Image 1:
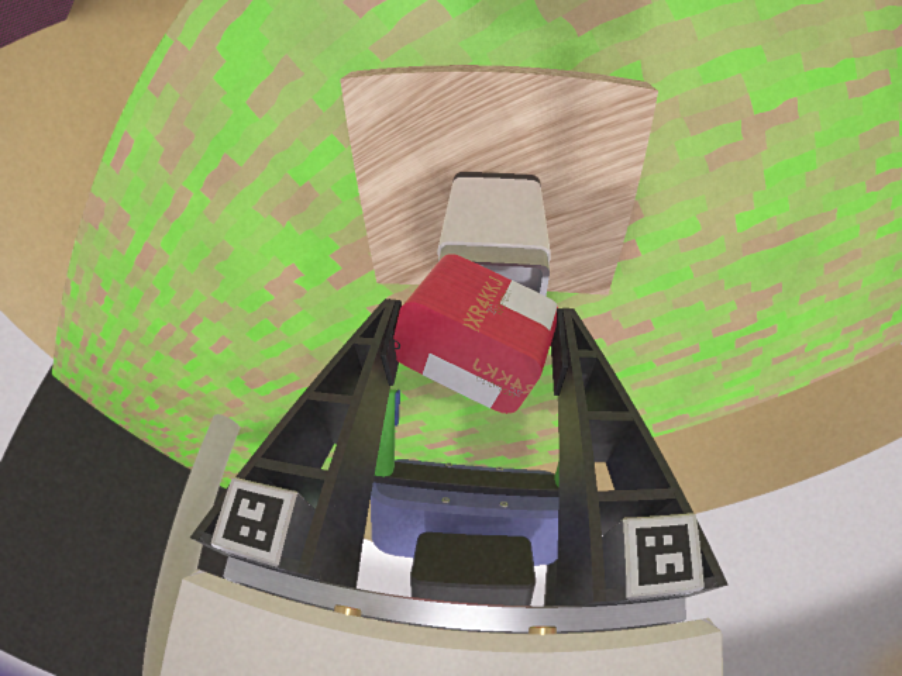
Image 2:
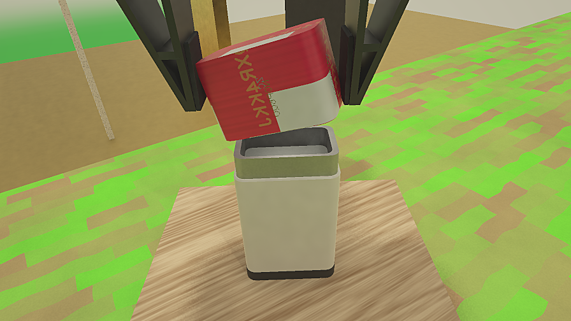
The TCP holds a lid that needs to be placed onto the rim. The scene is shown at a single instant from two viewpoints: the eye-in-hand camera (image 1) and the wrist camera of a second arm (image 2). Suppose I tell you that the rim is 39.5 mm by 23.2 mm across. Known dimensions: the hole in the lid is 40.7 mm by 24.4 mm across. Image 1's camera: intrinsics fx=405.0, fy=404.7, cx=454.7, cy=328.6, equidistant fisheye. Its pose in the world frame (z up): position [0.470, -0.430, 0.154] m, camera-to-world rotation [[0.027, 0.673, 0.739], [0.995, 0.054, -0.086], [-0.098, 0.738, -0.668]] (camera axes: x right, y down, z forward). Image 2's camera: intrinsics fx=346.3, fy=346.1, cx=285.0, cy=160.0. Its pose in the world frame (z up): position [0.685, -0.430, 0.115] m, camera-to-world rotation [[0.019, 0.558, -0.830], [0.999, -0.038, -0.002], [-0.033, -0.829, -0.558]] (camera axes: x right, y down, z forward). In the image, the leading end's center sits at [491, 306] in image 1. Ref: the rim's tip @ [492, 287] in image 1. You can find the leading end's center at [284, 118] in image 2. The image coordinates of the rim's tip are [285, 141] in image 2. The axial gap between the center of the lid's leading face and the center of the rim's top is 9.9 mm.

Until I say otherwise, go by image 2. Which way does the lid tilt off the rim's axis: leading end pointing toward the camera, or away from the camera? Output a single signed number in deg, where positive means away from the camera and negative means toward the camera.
-8
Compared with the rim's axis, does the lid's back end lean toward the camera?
No
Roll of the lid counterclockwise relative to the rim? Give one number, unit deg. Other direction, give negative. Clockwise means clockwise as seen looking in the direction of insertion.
-16
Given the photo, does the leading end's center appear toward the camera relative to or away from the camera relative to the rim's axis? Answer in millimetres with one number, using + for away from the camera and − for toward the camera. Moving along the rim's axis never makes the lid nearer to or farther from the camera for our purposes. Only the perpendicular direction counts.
0
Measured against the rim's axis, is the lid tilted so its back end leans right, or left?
Left
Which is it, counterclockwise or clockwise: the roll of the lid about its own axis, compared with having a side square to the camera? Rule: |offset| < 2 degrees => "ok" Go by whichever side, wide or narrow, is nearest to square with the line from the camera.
Clockwise
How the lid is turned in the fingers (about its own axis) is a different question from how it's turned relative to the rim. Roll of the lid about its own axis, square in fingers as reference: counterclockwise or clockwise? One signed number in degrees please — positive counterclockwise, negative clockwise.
-17
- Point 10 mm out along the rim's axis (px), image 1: [491, 306]
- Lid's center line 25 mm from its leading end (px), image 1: [466, 352]
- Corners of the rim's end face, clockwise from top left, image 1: [436, 260], [551, 265], [542, 313], [440, 307]
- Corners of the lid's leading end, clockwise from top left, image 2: [246, 115], [345, 94], [335, 122], [220, 143]
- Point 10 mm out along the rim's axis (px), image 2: [284, 118]
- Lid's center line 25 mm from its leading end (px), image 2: [263, 53]
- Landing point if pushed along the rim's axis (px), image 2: [285, 140]
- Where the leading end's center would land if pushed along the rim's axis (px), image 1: [492, 287]
